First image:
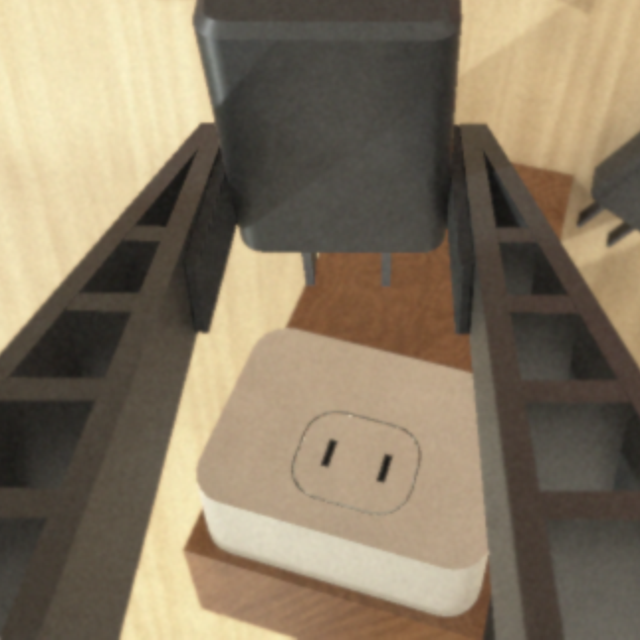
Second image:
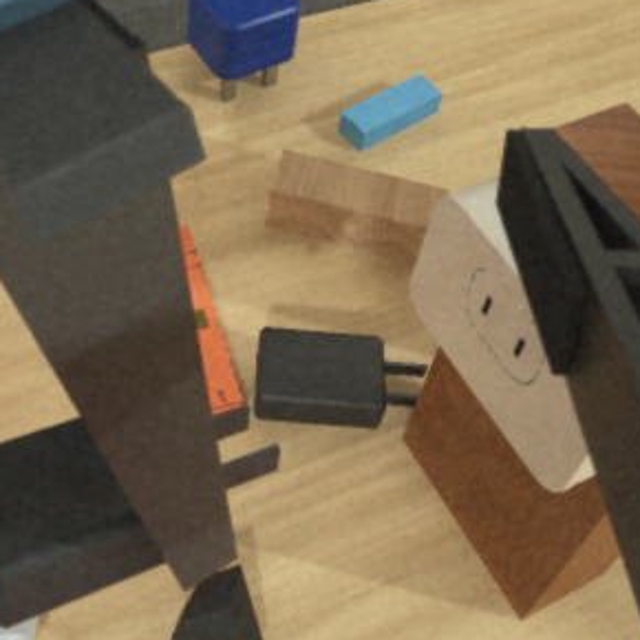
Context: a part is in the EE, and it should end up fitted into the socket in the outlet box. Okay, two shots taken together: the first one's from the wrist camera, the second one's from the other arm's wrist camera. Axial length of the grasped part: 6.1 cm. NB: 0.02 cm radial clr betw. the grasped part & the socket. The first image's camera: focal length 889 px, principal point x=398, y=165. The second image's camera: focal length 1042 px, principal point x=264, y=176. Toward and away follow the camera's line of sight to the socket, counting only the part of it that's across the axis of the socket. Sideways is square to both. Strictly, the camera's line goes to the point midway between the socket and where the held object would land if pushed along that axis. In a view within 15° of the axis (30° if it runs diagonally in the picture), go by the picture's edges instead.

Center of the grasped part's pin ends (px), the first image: x=349, y=271
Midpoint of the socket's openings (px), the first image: x=356, y=460
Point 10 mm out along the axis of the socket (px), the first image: x=356, y=436
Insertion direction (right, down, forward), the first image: [-0.03, 0.73, 0.68]
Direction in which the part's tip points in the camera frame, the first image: [0.00, 0.65, 0.76]
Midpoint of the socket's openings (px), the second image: x=502, y=326
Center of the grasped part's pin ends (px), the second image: x=263, y=436
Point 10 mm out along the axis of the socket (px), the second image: x=468, y=341
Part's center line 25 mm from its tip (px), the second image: x=153, y=476
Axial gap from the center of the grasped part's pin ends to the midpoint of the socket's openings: 63.6 mm
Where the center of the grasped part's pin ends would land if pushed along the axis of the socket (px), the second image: x=505, y=329
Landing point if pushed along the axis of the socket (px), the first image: x=351, y=459
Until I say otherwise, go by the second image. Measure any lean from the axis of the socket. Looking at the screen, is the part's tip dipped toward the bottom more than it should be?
Yes
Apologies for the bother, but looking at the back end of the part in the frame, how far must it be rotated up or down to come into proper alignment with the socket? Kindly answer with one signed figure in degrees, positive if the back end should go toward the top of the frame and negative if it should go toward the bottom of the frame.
-3.2°
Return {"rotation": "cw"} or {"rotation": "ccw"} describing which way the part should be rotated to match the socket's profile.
{"rotation": "cw"}
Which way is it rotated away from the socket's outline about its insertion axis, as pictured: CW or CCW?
CCW
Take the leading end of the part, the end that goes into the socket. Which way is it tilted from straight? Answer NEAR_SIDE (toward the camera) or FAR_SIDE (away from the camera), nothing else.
FAR_SIDE
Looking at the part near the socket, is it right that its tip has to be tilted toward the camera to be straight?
Yes
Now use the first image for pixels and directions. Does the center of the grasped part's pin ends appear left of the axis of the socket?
Yes
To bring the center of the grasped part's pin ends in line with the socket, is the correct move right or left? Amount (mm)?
1.1 mm right
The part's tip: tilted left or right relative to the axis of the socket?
Right
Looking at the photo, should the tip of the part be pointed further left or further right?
It should be pointed further left.
